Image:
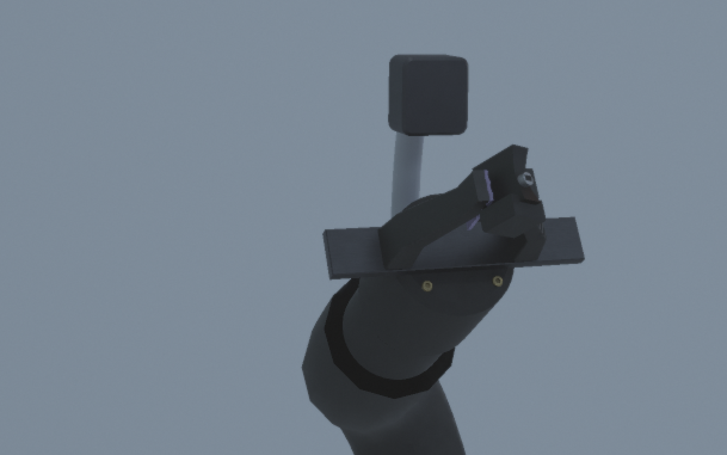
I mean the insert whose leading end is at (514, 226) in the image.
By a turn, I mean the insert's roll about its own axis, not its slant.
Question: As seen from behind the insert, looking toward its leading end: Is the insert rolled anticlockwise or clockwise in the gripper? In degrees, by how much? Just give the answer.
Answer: anticlockwise, 26°
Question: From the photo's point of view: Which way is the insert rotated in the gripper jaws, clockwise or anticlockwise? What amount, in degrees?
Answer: clockwise, 26°
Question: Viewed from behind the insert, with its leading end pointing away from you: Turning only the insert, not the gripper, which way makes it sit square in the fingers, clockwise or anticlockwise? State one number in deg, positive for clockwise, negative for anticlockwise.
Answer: 26
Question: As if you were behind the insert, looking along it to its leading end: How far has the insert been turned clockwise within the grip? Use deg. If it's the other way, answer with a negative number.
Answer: -26
